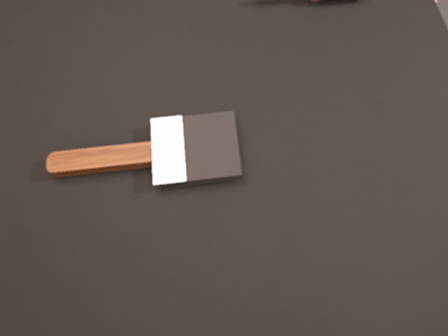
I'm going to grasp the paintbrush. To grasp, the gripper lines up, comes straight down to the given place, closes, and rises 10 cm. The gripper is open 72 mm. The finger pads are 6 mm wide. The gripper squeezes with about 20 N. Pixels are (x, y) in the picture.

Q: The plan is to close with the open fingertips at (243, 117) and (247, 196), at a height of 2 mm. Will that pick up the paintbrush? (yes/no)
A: no
